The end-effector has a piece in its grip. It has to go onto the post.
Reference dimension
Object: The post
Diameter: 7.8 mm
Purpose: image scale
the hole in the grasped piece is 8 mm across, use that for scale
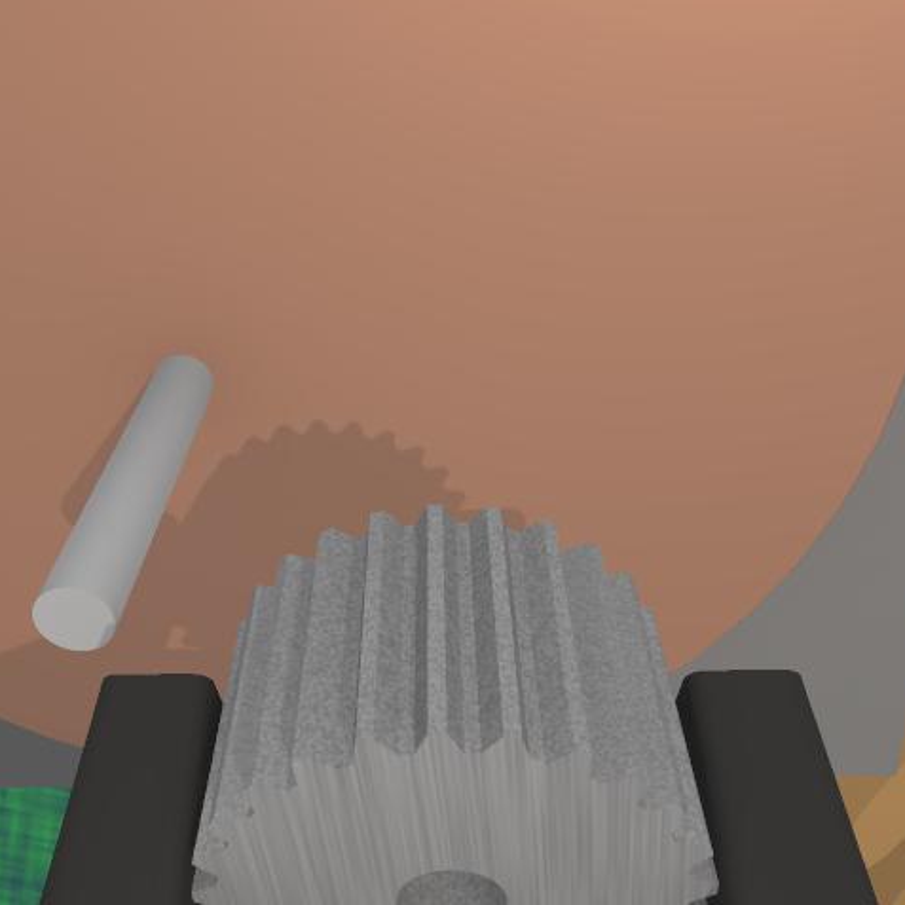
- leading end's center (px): (446, 664)
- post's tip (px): (73, 619)
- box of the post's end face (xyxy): [32, 587, 115, 650]
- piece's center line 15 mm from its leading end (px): (449, 819)
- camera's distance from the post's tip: 10.4 cm
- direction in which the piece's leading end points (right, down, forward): [0.03, -0.53, 0.85]
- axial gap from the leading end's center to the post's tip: 0.0026 m
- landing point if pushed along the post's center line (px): (446, 643)
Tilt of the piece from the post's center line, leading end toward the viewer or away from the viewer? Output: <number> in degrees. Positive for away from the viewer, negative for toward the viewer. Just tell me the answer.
-4.0
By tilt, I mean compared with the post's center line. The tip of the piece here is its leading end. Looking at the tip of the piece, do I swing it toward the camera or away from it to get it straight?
Away
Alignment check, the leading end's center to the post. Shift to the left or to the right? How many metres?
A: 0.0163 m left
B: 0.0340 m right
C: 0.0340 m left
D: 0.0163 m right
C
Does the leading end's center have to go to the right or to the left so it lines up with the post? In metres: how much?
0.0340 m left
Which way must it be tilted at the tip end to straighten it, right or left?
right
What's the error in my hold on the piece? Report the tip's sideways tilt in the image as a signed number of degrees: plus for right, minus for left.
-2.5°
